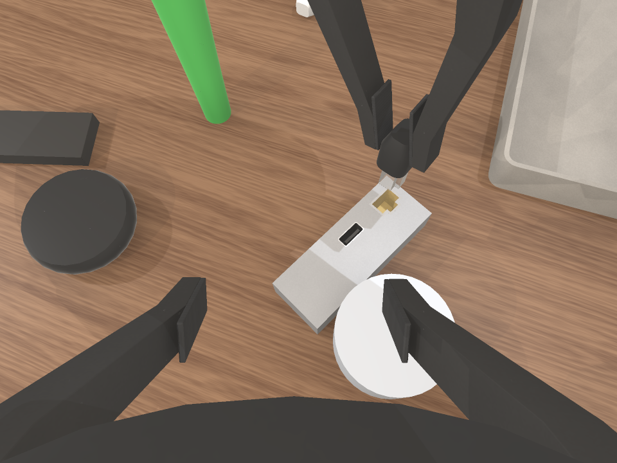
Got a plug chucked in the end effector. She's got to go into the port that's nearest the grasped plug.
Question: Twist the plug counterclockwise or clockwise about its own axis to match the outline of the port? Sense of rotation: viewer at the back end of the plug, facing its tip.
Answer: clockwise

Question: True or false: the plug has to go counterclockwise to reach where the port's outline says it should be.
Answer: False.

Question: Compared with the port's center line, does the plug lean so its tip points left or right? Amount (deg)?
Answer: left, 1 degree

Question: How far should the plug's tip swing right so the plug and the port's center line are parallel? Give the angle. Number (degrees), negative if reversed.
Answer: 1

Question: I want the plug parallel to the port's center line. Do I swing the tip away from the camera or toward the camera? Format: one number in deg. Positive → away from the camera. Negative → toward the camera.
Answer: 6

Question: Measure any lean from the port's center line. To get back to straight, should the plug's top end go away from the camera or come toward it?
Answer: Toward

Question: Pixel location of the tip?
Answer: (391, 179)

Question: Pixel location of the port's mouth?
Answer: (385, 200)

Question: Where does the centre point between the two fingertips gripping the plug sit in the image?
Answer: (400, 149)

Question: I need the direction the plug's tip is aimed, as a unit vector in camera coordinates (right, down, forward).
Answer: [-0.03, 0.45, 0.89]

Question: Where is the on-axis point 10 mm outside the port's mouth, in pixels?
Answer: (388, 192)

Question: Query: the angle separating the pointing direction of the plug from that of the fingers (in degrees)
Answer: 13 degrees

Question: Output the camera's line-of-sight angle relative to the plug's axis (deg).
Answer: 35 degrees

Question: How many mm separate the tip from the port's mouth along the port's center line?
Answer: 25 mm

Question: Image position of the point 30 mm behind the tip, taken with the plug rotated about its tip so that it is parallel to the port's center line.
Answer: (402, 143)

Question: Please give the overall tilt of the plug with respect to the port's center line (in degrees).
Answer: 6 degrees
